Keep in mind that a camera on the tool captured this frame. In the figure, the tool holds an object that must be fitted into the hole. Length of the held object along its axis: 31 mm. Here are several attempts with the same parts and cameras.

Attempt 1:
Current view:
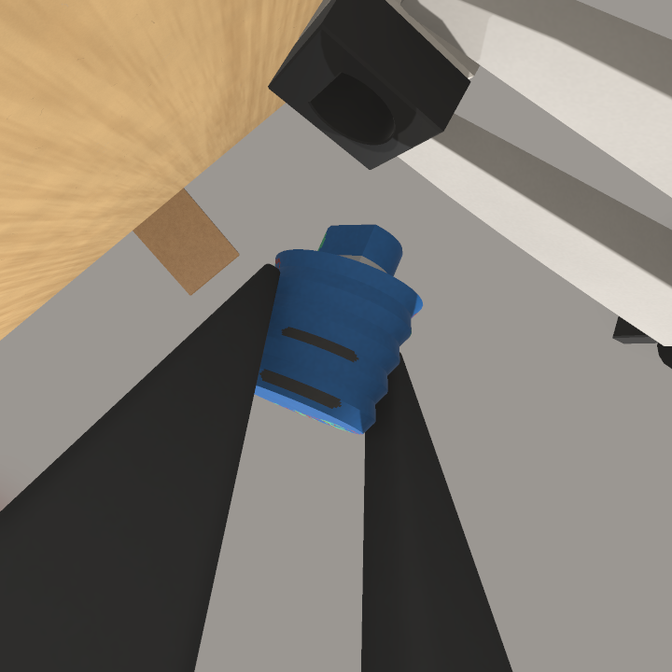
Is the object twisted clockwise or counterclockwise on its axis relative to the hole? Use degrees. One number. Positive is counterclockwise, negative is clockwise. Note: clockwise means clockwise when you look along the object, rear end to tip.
-18
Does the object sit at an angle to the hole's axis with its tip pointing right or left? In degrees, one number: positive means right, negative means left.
-5
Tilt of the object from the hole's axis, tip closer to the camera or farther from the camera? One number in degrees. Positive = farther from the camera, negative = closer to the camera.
0
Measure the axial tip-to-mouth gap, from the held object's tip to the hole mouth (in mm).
13.1 mm

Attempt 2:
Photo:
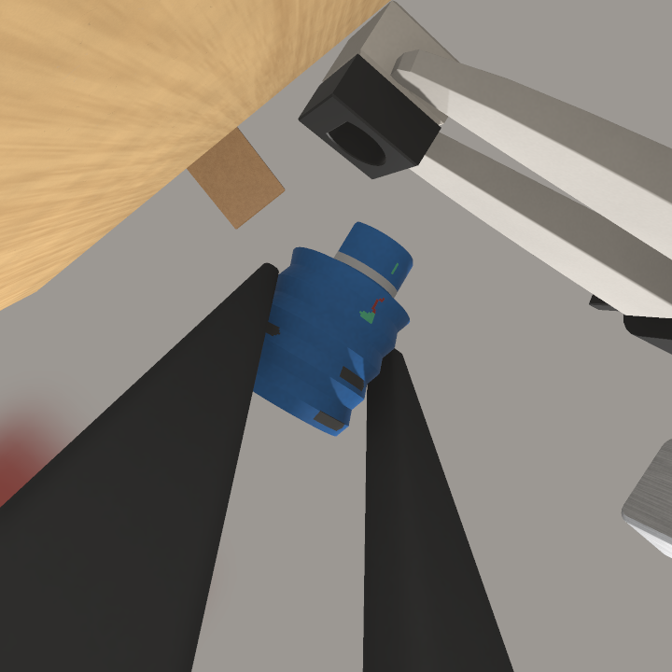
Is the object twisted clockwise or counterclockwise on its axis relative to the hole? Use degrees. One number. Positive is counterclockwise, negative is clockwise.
30
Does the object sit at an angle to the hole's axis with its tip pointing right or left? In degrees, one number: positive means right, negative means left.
-1
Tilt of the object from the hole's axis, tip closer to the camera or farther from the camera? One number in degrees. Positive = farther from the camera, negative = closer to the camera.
0
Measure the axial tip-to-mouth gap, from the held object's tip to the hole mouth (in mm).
24.0 mm

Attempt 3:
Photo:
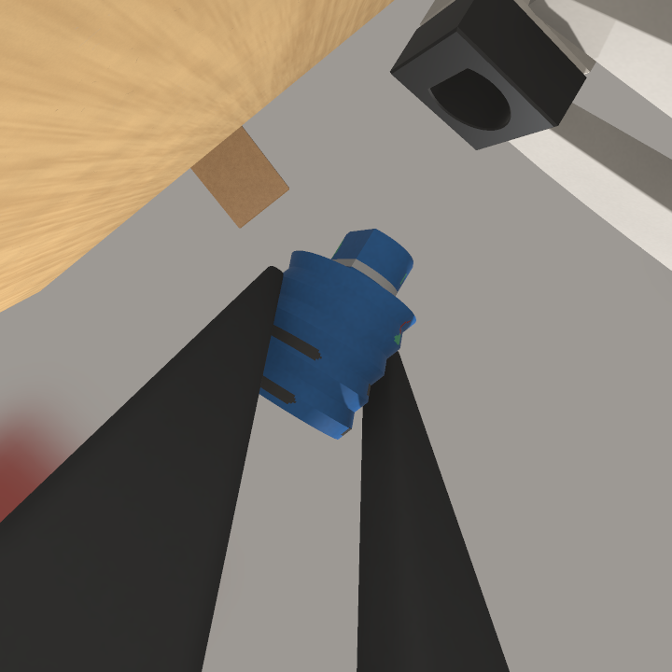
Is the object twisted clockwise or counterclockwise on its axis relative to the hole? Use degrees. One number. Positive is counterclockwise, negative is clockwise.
0
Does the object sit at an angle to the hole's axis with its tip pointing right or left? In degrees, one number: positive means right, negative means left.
0
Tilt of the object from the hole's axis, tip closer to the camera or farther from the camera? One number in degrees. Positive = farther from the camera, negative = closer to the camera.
0
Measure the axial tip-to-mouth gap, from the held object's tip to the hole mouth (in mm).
29.3 mm

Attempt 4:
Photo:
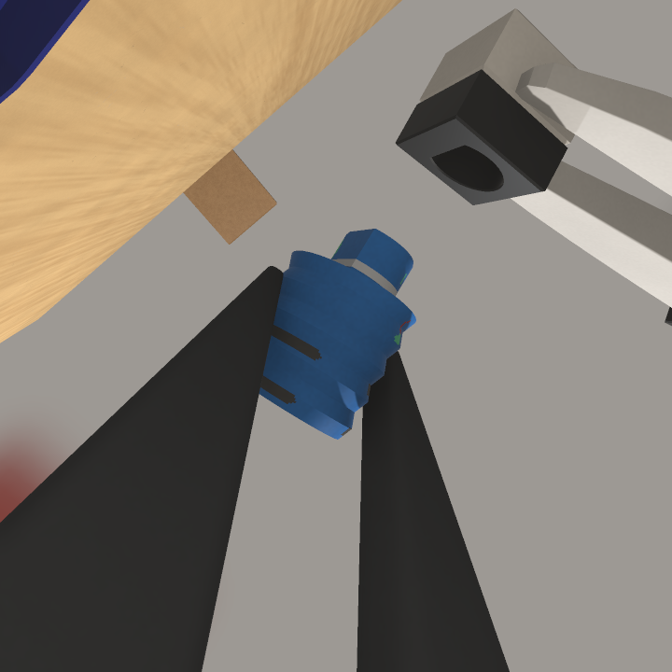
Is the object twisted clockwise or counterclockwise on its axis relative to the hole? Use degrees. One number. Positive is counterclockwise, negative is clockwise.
0
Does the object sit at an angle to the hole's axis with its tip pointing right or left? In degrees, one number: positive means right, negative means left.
2
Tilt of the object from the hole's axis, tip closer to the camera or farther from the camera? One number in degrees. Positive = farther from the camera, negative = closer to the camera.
-1
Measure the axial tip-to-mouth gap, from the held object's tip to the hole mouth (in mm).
25.9 mm

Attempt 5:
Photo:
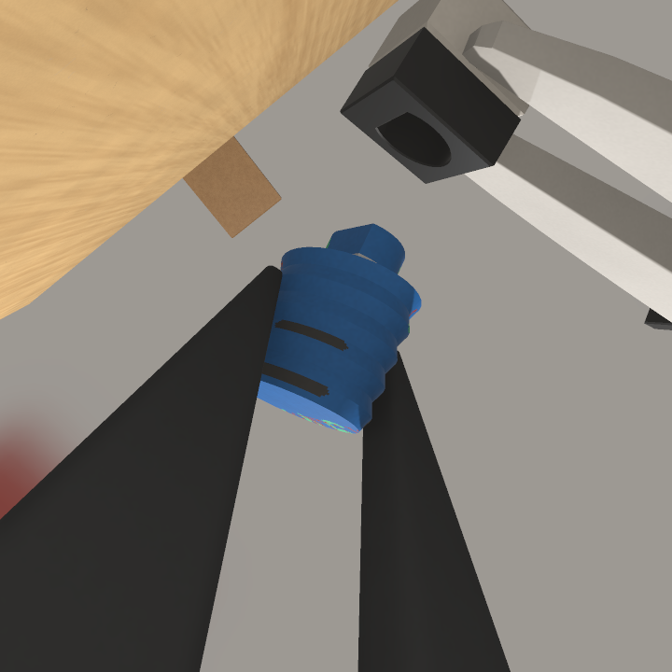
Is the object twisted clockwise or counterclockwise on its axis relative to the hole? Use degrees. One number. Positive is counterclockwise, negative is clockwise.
-9
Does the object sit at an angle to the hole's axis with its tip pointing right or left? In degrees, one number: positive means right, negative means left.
-5
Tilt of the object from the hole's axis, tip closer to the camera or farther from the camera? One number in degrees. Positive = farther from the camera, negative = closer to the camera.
9
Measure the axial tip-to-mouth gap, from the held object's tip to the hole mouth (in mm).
20.8 mm

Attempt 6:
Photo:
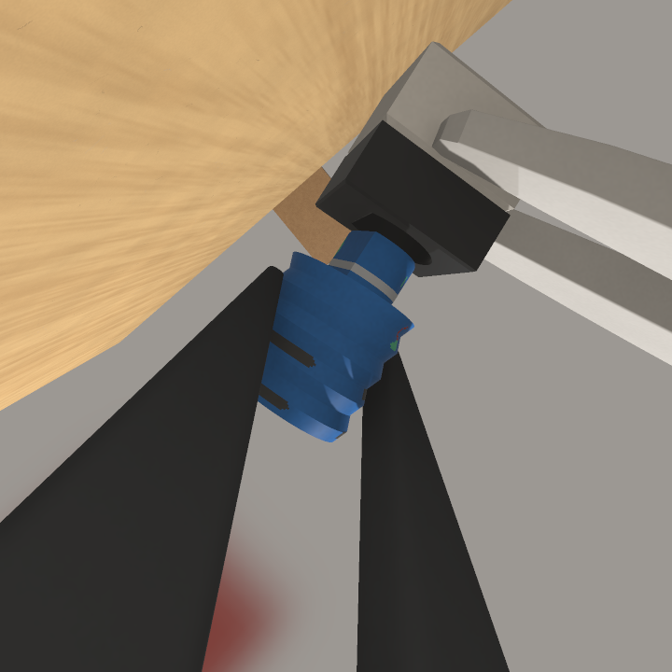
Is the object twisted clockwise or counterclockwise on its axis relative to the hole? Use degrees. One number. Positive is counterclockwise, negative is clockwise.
-9
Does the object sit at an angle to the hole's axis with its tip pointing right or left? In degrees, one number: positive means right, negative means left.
1
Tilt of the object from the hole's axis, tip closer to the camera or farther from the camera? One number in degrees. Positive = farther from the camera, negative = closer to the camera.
-3
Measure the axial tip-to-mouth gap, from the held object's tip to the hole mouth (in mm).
0.5 mm

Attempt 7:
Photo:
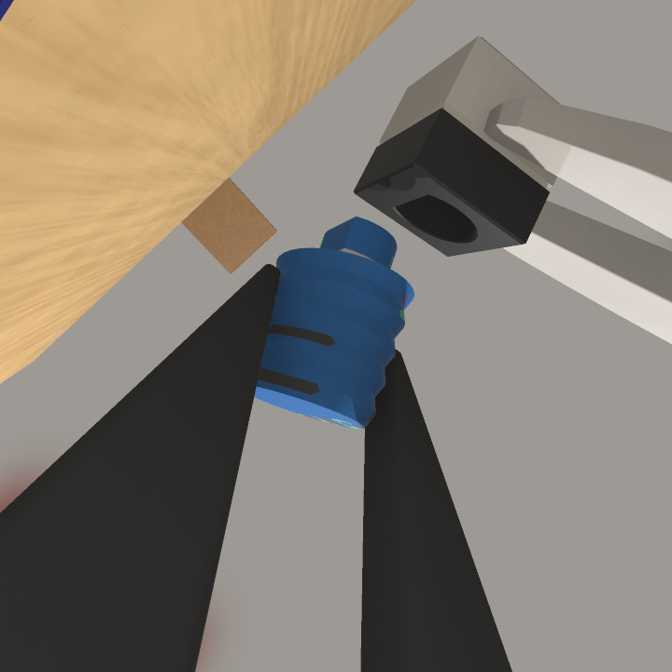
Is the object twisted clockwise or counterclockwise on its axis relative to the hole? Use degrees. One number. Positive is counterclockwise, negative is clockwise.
-2
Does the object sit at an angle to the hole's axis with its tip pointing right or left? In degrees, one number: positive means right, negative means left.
-7
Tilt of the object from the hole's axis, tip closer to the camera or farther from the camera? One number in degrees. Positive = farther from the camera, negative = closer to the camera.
4
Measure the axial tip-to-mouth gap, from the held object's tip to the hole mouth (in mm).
7.9 mm

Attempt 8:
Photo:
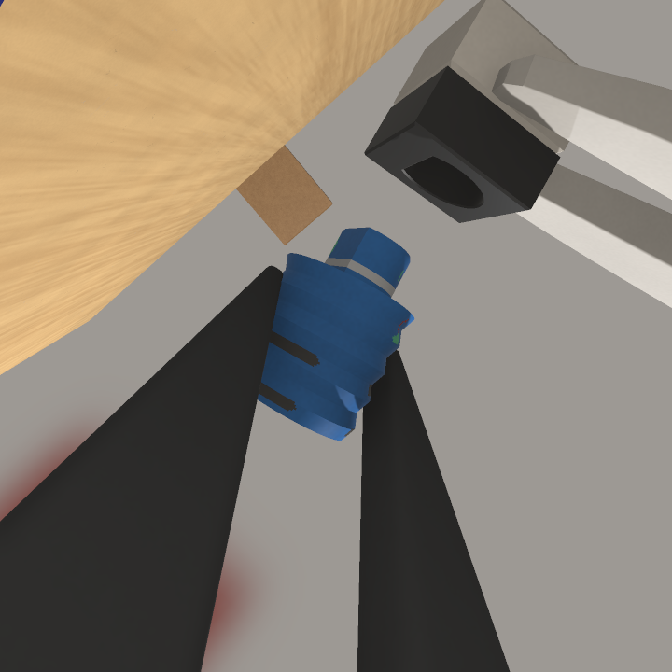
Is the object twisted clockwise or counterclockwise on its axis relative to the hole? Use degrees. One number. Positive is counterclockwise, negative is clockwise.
-5
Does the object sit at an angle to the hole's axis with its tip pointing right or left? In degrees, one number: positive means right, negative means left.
-1
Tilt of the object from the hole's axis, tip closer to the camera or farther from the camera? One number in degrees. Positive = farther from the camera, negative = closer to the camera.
-2
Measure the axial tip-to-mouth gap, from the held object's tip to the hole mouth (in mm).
14.1 mm
